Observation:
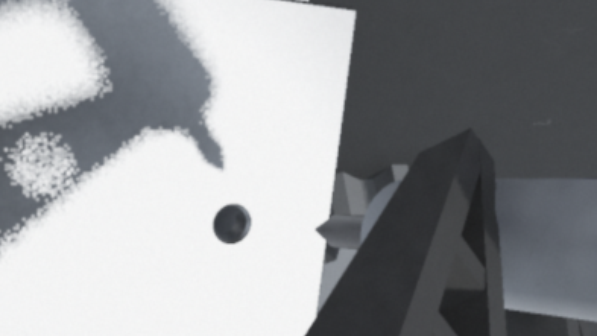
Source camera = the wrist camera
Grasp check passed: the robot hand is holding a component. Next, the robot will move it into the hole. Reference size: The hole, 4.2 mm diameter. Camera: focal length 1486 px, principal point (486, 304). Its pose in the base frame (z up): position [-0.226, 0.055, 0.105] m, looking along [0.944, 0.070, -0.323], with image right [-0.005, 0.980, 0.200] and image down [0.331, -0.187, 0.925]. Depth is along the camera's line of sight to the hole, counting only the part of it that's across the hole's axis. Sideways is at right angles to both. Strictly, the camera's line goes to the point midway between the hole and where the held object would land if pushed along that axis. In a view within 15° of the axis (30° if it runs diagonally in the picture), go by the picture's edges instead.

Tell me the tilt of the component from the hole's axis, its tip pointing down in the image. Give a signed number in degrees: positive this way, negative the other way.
9
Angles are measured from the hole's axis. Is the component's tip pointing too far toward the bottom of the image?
Yes
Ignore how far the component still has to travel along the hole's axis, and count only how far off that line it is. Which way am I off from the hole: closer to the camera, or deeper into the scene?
Deeper into the scene.
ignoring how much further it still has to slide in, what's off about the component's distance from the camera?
it's too far
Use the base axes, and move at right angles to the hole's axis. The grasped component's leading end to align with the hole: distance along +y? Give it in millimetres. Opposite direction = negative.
-3.8
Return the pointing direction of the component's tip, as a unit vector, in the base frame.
[0.77, -0.45, -0.45]
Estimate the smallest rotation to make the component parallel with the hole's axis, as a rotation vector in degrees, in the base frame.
[5, 9, -1]
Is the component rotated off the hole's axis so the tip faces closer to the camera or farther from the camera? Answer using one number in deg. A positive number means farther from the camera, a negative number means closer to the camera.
5
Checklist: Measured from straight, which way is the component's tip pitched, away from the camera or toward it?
The tip is pitched 5° away from the camera.
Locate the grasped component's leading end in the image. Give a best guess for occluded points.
(316, 229)
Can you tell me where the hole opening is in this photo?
(232, 223)
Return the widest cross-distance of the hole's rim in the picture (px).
35
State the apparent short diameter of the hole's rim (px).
31
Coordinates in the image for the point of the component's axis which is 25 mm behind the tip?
(427, 237)
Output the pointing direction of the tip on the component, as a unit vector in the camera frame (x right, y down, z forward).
[-0.53, -0.07, 0.84]
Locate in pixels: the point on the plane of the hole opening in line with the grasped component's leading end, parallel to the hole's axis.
(261, 202)
